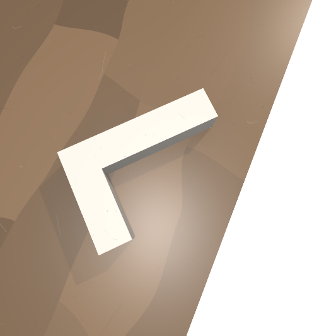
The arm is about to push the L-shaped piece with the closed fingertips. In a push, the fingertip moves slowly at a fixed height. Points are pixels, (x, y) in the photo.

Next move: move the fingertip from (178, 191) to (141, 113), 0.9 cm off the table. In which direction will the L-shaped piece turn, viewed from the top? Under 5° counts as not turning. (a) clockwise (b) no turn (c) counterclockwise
c
